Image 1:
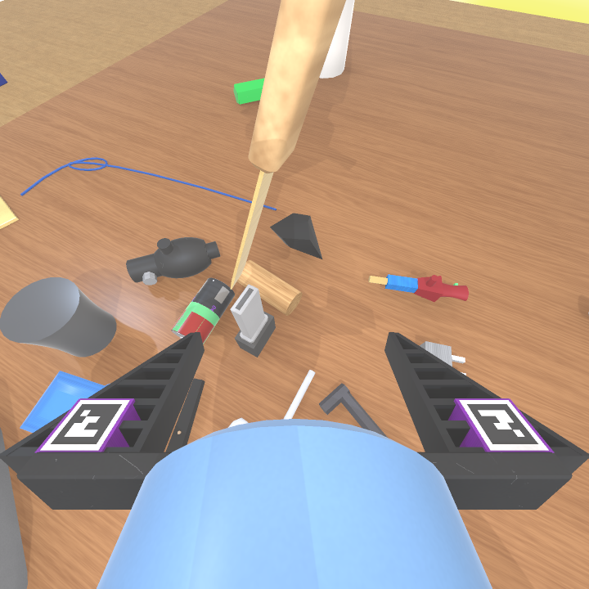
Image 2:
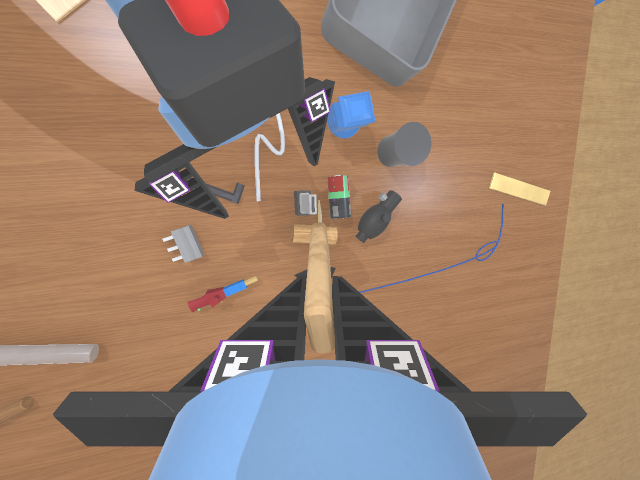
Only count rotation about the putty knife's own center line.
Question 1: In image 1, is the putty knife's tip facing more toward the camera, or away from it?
away
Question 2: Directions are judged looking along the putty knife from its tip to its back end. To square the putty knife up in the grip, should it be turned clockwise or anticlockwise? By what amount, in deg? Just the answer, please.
9° anticlockwise
